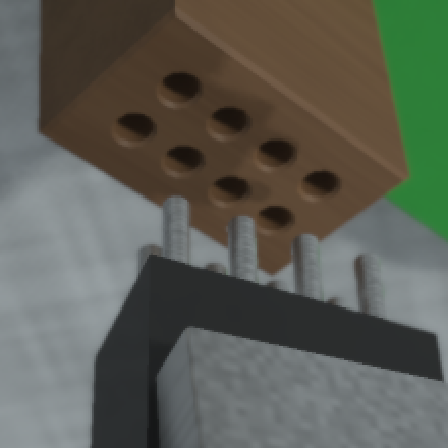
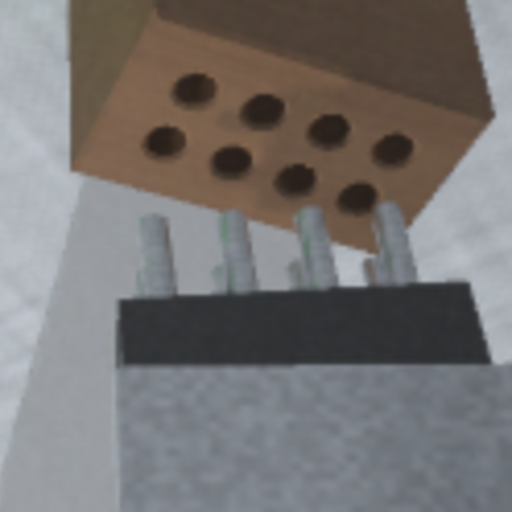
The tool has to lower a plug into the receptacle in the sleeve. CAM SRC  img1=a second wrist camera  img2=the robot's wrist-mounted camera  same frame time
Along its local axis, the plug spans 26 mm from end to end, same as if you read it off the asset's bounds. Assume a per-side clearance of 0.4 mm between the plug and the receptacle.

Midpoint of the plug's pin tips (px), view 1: [259, 258]
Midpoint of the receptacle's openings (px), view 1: [229, 159]
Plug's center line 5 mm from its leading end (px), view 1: [261, 307]
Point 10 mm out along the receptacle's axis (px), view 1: [238, 253]
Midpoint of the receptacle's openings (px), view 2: [281, 147]
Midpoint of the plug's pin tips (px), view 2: [266, 245]
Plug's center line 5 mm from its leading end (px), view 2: [277, 302]
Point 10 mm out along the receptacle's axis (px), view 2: [294, 252]
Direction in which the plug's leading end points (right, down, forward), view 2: [-0.10, -0.79, 0.60]
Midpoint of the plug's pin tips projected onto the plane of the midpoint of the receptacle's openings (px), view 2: [255, 144]
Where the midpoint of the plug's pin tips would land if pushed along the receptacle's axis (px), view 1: [248, 167]

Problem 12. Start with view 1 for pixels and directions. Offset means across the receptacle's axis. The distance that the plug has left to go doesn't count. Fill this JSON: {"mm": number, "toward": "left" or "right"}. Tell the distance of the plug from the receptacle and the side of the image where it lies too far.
{"mm": 1.5, "toward": "right"}

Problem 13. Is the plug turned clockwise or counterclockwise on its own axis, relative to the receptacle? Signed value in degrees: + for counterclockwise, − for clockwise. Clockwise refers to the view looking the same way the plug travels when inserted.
21

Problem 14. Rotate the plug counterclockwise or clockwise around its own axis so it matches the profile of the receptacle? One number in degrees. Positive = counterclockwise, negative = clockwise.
-21

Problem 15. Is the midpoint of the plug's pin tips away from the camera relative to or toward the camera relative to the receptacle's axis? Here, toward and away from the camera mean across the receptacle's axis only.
Away

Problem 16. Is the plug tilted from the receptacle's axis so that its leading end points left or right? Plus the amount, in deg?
Right, 2°

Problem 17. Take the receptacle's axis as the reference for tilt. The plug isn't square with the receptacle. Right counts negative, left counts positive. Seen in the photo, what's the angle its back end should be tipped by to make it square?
-2°

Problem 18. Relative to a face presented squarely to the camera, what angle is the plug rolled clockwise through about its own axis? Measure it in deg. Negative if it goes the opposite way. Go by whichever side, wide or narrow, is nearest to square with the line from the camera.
26

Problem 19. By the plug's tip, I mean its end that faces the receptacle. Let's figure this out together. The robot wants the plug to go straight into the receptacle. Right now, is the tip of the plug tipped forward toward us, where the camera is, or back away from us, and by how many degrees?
Back away from us, 3 degrees.

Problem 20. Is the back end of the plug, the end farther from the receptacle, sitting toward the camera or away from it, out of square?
Toward the camera

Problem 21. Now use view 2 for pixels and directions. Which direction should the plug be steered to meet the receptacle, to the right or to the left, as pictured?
It should be steered to the right.

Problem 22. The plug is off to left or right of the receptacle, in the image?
Left

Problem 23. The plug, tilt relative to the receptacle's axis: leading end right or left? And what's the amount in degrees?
Left, 3°

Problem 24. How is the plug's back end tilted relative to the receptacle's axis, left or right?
Right
